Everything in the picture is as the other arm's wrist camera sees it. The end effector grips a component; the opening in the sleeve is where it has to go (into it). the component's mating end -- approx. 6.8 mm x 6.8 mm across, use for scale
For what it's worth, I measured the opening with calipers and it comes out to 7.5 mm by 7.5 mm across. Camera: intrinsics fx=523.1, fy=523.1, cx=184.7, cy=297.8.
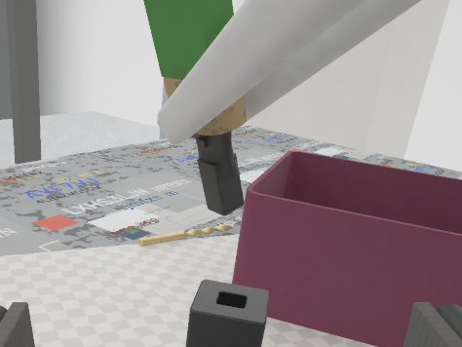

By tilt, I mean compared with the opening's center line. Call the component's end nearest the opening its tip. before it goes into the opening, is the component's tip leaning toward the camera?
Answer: no
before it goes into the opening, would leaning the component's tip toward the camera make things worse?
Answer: no
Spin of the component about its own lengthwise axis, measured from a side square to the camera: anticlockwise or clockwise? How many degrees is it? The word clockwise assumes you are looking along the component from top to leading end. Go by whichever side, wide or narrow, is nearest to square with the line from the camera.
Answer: Anticlockwise, 36°
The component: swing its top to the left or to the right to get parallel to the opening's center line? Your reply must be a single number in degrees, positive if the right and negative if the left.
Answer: 16
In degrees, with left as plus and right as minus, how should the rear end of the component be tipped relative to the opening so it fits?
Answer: -16°
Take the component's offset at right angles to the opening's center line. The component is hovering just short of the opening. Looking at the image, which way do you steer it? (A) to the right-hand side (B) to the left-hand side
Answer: A
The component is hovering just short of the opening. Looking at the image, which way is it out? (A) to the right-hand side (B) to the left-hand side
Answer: B
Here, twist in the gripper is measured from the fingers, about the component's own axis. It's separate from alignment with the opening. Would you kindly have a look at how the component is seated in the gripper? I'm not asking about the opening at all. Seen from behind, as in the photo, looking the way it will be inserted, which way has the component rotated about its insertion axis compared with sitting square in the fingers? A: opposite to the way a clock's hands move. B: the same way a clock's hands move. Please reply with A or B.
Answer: B
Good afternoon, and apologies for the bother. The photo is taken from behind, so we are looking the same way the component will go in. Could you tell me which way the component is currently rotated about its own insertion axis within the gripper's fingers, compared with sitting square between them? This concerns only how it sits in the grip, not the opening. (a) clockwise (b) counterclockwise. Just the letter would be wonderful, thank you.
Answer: a
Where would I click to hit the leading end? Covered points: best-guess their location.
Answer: (226,206)
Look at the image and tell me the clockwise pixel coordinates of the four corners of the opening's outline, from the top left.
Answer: (220,290), (247,295), (244,308), (215,303)
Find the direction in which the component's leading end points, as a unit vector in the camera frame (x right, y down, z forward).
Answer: [0.22, 0.76, 0.61]
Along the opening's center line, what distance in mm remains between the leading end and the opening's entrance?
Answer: 24.9 mm
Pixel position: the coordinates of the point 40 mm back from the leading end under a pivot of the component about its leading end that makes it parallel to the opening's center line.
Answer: (251,24)
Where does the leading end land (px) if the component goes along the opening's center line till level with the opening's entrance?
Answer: (213,295)
